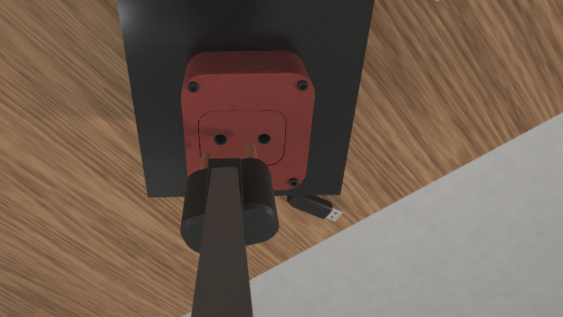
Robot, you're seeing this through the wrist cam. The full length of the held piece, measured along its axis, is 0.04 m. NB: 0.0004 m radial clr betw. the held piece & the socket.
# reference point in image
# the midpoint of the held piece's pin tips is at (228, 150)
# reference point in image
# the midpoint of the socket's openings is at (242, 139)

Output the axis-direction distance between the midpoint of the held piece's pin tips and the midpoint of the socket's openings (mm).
6.2
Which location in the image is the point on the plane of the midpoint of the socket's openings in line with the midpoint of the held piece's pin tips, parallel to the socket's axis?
(228, 140)
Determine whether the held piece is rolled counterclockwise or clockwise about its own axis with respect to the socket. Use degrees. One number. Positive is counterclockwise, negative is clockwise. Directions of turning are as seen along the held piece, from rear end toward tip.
17
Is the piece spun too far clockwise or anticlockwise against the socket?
anticlockwise
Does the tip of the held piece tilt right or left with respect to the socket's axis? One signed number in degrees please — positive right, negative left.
0
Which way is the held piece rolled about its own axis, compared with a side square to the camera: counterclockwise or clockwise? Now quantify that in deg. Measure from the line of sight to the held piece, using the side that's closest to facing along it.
18 degrees counterclockwise
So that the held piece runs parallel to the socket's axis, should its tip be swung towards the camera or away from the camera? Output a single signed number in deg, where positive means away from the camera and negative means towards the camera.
0
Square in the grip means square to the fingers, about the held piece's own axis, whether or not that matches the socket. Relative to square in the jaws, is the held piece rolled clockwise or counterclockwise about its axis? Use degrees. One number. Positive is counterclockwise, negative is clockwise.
17
